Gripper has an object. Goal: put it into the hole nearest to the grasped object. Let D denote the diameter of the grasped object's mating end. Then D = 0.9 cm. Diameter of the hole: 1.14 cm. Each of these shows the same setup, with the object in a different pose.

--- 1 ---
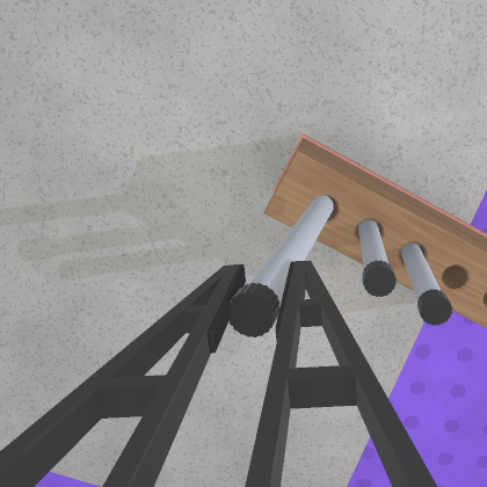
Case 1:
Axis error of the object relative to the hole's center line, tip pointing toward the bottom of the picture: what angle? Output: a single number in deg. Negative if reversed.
0
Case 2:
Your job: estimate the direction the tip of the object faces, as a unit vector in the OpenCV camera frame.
[0.15, -0.27, 0.95]

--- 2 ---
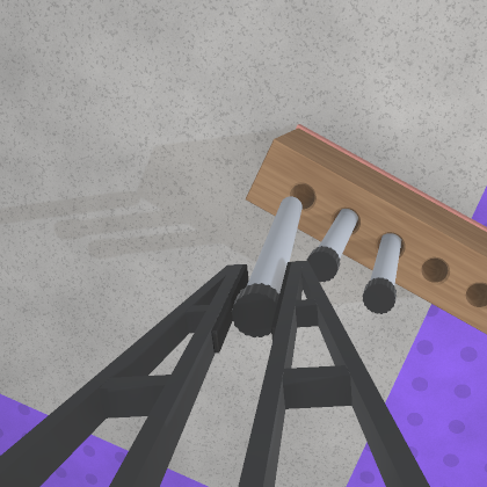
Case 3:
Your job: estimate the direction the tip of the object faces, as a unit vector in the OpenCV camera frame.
[0.00, -0.26, 0.96]

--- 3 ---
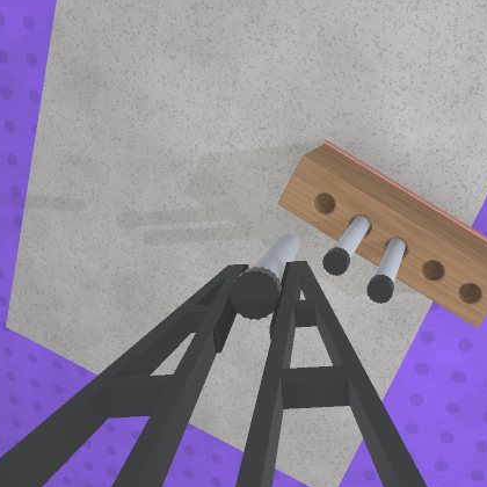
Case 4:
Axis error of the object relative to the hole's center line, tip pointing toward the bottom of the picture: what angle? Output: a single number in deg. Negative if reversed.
13
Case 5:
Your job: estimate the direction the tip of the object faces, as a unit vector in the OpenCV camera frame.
[-0.01, -0.05, 1.00]
